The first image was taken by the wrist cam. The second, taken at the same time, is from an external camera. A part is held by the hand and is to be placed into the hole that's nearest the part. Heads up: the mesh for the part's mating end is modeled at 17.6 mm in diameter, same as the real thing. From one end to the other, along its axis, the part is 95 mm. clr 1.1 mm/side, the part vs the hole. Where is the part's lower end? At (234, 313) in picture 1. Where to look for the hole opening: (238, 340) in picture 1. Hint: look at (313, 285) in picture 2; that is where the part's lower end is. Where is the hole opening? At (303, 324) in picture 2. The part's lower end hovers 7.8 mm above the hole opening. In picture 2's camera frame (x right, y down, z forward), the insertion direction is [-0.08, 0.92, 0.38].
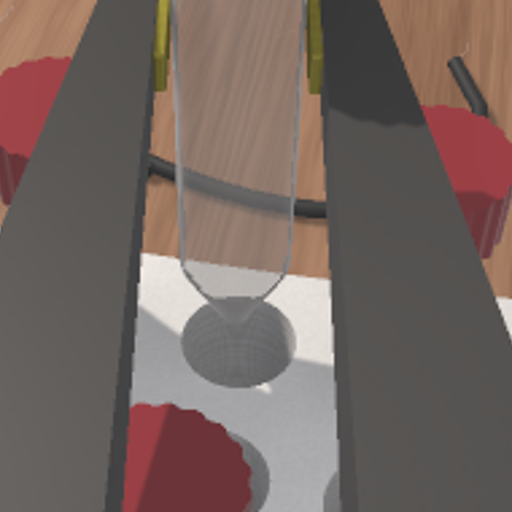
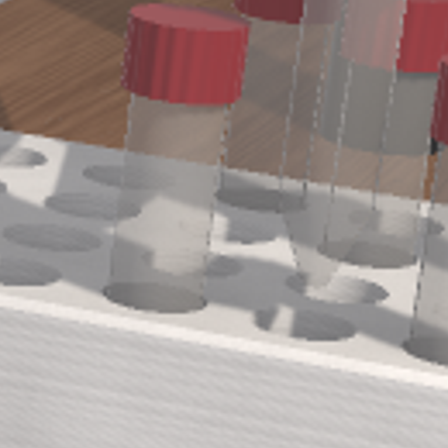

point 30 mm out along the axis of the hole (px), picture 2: (326, 165)
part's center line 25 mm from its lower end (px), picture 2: (333, 151)
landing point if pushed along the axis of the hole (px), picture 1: (234, 338)
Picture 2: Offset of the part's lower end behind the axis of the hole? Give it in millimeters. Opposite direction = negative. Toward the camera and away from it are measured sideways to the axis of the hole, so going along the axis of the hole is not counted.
-0.5
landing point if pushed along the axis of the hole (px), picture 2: (307, 325)
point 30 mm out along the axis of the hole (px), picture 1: (240, 234)
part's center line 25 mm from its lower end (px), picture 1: (235, 220)
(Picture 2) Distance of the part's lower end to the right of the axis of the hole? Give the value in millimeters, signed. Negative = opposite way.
0.8
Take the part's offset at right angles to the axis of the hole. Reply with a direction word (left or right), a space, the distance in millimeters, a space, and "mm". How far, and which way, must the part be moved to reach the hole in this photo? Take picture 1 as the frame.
right 0.8 mm
